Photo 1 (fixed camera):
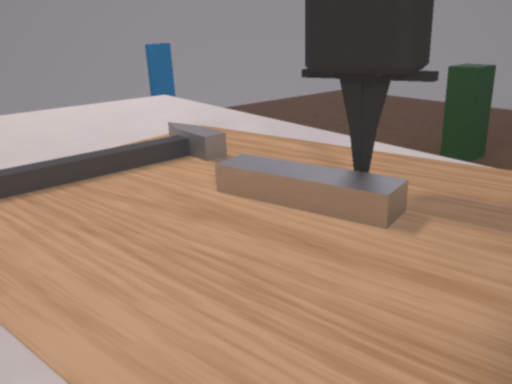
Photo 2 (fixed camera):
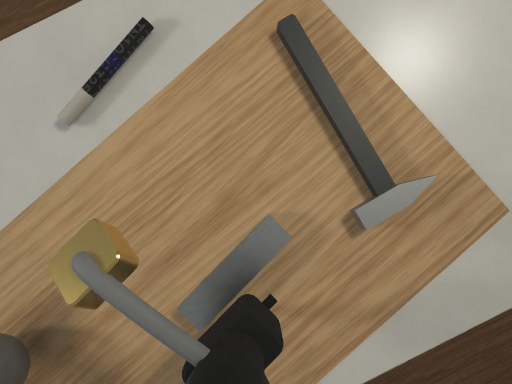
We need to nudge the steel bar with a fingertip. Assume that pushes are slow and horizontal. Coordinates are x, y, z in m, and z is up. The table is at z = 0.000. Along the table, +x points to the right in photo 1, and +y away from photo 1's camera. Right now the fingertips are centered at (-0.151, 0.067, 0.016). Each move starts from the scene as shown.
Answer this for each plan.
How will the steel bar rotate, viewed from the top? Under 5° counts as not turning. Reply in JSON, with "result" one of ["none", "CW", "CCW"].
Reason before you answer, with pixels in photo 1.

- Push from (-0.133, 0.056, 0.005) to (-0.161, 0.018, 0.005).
Center of mass: (304, 186)
Path: (389, 190) to (361, 212)
Looking along the push, its line passes 0.050 m left of the center of mass.
Pushing on the left turns it clockwise.
Answer: {"result": "CW"}

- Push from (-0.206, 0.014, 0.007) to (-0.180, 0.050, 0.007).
Center of mass: (304, 186)
Path: (291, 214) to (325, 193)
Looking along the push, its line passes 0.016 m right of the center of mass.
Pushing on the right turns it counterclockwise.
Answer: {"result": "CCW"}

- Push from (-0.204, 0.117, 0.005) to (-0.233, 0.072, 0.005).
Center of mass: (304, 186)
Path: (285, 170) to (250, 189)
Looking along the push, its line passes 0.040 m right of the center of mass.
Pushing on the right turns it counterclockwise.
Answer: {"result": "CCW"}

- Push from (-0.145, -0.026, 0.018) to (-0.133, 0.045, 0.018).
Center of mass: (304, 186)
Path: (409, 221) to (395, 179)
Looking along the push, its line passes 0.063 m right of the center of mass.
Pushing on the right turns it counterclockwise.
Answer: {"result": "CCW"}

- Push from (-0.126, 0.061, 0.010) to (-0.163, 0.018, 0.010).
Center of mass: (304, 186)
Path: (398, 182) to (358, 205)
Looking along the push, its line passes 0.048 m left of the center of mass.
Pushing on the left turns it clockwise.
Answer: {"result": "CW"}
